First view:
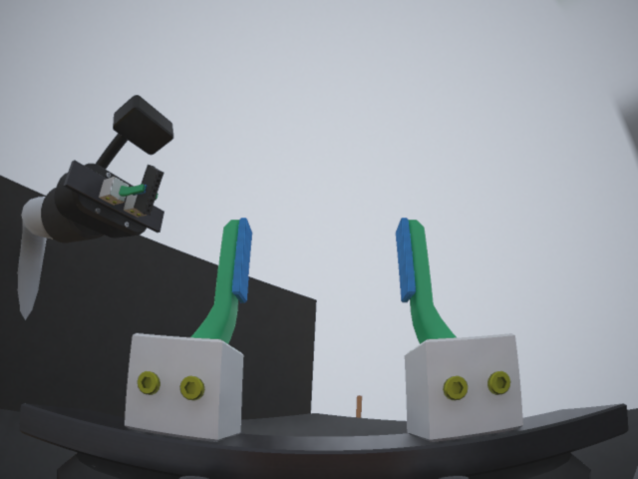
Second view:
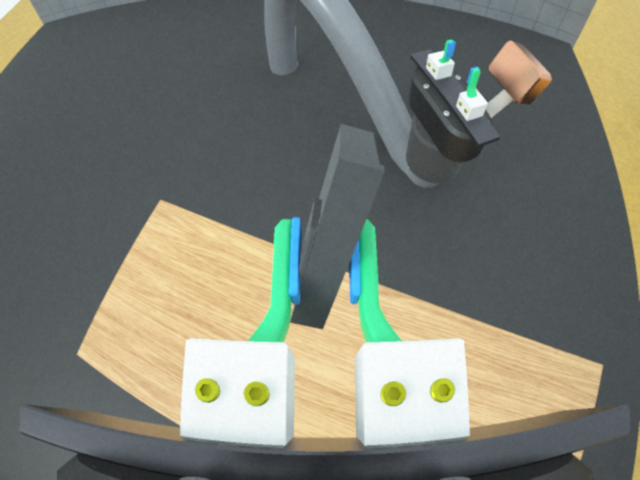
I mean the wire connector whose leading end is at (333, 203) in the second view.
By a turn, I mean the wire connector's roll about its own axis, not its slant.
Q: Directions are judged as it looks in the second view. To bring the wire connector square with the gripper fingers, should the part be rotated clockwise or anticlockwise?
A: anticlockwise
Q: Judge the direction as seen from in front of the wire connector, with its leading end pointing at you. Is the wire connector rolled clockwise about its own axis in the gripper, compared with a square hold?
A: no
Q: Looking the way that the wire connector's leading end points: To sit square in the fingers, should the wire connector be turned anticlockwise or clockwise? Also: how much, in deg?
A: 14° anticlockwise
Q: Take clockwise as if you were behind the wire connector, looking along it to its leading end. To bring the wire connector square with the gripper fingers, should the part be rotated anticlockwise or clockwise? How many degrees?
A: 14° anticlockwise
